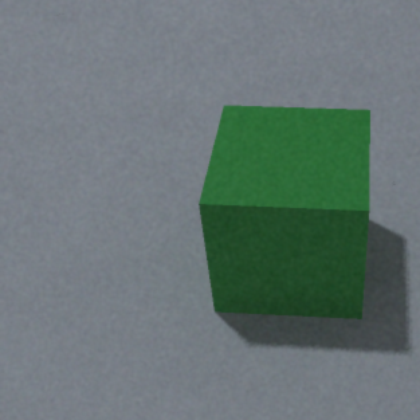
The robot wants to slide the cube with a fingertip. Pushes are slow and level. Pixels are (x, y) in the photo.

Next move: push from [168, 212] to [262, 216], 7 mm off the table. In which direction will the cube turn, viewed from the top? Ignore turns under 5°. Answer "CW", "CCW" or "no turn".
CW
